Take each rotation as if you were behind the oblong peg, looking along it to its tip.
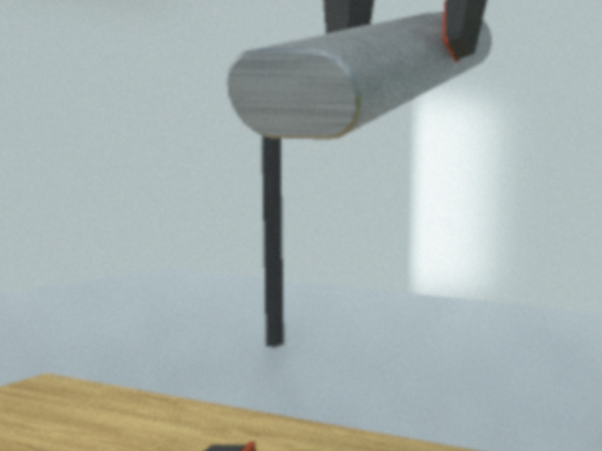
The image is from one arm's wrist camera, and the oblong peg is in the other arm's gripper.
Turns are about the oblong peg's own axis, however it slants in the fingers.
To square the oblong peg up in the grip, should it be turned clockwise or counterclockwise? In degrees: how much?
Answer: clockwise, 16.4°
